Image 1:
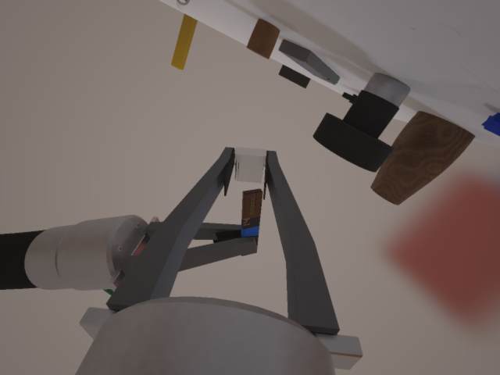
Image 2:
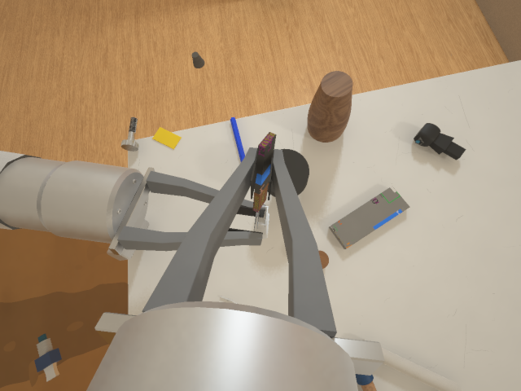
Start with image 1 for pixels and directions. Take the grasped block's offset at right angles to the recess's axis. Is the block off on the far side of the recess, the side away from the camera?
No
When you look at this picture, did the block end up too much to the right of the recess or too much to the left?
right
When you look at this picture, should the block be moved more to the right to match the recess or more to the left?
left
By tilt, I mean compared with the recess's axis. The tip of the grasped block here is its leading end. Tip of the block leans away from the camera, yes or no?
No
